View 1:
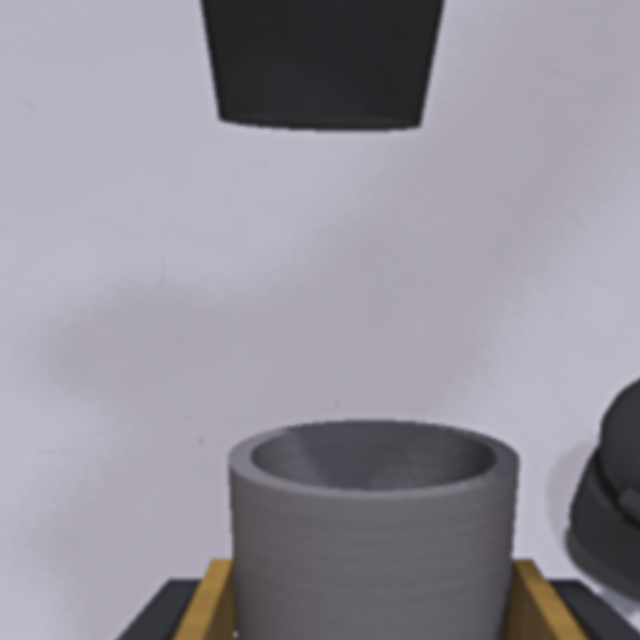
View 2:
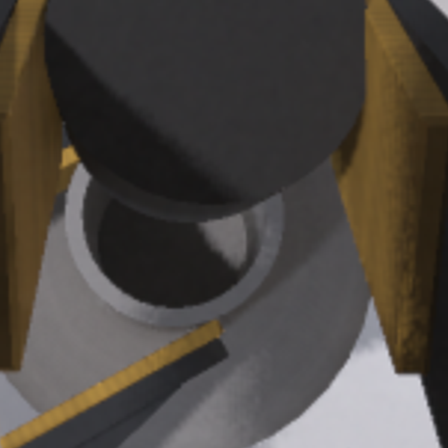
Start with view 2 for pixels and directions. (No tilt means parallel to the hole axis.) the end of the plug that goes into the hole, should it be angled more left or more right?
right
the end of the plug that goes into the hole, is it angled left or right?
left
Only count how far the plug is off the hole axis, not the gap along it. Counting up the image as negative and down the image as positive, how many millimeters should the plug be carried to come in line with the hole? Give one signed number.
+6 mm
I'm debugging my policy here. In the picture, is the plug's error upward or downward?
Upward
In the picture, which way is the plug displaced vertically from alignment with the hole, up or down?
Up
